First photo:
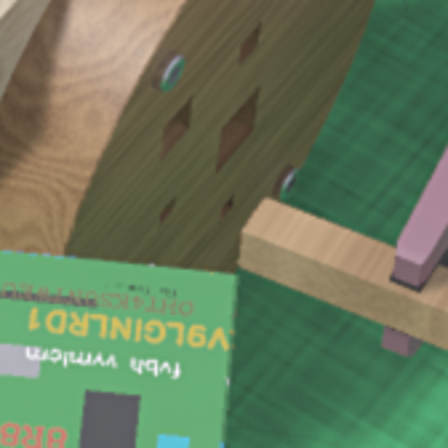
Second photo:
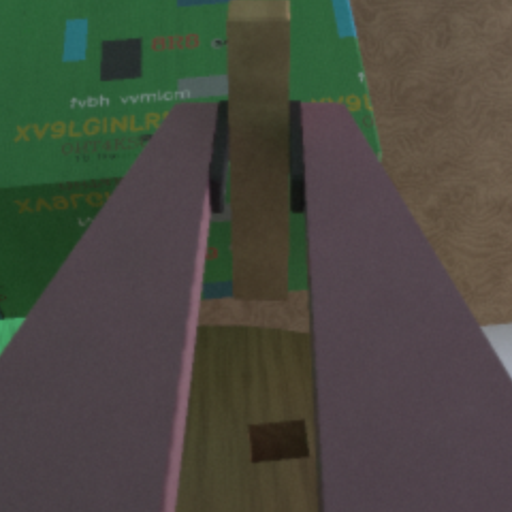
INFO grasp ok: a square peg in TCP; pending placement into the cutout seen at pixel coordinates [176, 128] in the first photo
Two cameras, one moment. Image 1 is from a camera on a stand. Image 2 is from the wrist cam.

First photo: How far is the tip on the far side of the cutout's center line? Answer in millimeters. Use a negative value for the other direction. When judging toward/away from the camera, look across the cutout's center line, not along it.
-5.4
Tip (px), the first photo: (250, 231)
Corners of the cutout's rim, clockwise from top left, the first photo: (193, 93), (189, 128), (159, 162), (163, 127)
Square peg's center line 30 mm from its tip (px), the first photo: (431, 302)
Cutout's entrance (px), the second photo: (278, 440)
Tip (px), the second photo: (261, 284)
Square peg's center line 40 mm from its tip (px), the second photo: (258, 31)
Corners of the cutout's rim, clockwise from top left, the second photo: (248, 425), (304, 419), (310, 457), (250, 463)
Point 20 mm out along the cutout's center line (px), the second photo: (267, 321)
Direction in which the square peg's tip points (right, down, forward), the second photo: [0.00, 0.90, 0.43]
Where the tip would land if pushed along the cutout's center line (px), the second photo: (271, 399)
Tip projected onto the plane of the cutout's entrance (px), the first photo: (141, 170)

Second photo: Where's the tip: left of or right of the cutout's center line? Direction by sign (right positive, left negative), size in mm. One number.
-0.5
